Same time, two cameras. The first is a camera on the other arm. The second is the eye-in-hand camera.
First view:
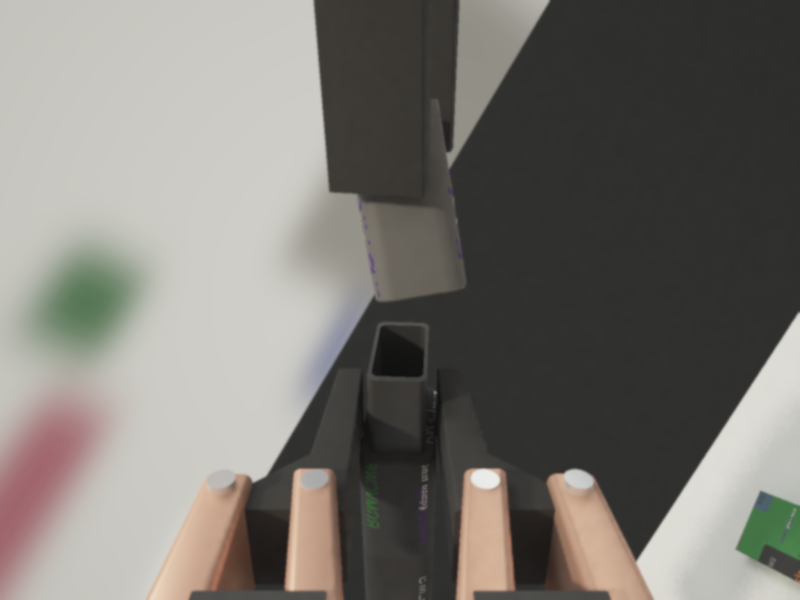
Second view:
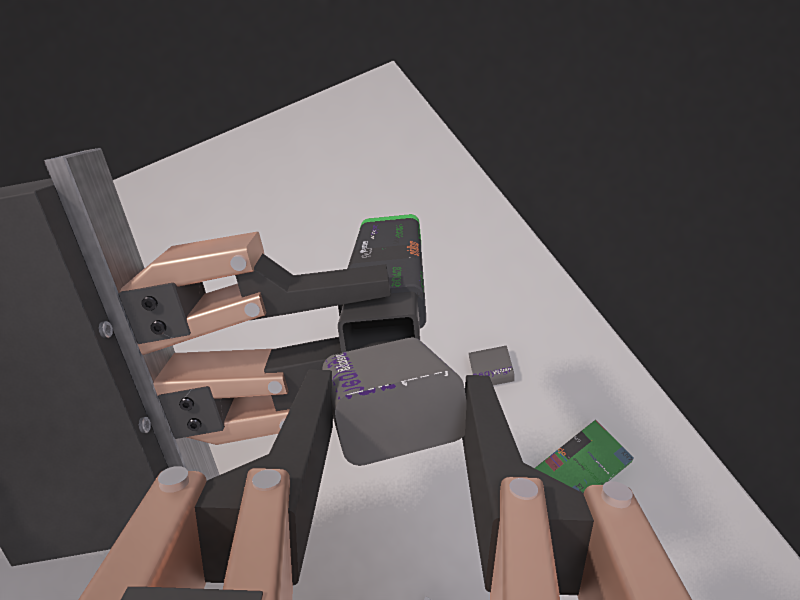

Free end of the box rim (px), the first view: [400, 349]
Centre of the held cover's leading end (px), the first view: [421, 283]
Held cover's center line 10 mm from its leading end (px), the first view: [413, 235]
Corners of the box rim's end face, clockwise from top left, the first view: [378, 321], [429, 323], [426, 382], [366, 380]
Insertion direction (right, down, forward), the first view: [0.00, 0.90, 0.44]
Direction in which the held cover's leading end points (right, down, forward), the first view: [0.17, 0.97, 0.18]
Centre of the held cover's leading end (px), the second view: [377, 374]
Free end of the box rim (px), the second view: [379, 335]
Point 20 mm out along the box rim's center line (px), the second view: [375, 367]
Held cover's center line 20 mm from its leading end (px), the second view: [392, 398]
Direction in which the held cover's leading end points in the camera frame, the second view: [-0.22, -0.16, 0.96]
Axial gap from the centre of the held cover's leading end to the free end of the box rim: 16 mm
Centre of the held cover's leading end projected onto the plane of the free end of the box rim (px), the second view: [380, 348]
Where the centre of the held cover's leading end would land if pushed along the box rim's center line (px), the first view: [420, 350]
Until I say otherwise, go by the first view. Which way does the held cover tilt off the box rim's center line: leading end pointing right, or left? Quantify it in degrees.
10° right
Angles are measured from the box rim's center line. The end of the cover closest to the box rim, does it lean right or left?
It leans right.
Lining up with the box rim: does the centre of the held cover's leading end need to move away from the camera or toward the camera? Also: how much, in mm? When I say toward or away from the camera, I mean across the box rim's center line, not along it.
0 mm
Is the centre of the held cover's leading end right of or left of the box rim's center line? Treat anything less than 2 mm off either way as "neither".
Right
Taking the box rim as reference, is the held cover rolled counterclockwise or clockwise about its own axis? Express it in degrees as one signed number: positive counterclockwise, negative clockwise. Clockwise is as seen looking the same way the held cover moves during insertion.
+2
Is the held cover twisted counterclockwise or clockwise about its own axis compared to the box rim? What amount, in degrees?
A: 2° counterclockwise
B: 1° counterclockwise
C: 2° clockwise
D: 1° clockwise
A
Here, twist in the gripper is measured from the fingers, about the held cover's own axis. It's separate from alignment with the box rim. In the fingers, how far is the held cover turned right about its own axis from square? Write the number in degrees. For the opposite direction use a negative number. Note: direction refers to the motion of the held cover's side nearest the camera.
+12
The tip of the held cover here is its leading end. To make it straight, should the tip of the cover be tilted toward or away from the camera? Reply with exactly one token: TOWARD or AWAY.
AWAY
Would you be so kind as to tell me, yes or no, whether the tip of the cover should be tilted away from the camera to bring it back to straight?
Yes
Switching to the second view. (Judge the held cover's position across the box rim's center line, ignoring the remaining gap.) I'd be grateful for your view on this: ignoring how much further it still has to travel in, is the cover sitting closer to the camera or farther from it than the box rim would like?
farther
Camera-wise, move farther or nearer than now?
Nearer
